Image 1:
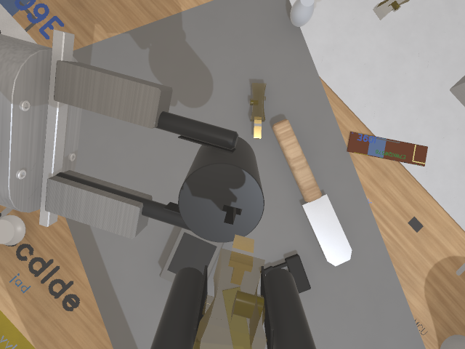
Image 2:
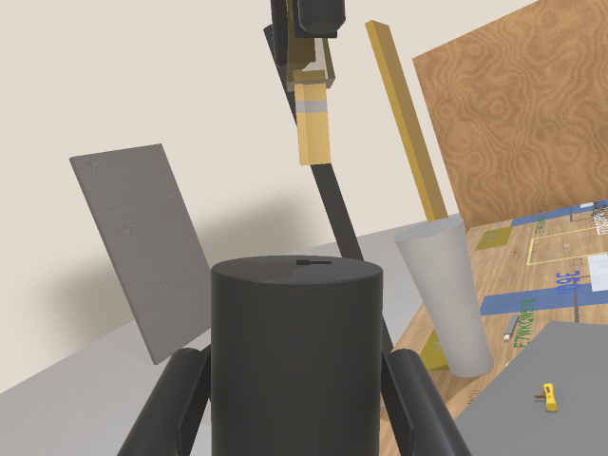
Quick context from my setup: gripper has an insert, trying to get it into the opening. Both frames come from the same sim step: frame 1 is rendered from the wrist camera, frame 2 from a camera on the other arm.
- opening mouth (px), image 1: (230,215)
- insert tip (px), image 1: (242,245)
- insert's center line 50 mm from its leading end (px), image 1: (229,336)
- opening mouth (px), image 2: (314,262)
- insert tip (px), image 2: (315,164)
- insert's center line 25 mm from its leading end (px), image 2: (307,56)
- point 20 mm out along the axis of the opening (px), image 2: (315,176)
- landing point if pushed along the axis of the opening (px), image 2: (314,259)
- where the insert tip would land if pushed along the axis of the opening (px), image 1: (241,218)
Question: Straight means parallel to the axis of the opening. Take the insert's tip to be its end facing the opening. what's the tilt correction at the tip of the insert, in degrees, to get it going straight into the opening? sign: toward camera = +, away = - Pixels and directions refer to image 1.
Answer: +6°
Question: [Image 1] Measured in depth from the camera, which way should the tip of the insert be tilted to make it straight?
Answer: Toward the camera
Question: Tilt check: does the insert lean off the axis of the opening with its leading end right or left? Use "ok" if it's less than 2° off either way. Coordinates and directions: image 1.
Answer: right
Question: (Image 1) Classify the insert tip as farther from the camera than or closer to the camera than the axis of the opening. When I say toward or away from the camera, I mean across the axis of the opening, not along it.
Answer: farther
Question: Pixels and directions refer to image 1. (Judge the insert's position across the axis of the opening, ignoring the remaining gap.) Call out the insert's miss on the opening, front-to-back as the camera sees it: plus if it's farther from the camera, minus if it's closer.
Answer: +1.4 mm
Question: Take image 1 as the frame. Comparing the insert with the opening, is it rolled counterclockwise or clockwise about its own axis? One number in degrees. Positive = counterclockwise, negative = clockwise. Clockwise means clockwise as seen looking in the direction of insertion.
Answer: 1
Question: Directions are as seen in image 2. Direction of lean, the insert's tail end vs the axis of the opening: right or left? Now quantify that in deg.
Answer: left, 5°
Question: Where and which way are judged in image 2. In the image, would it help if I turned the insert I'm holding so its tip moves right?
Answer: No
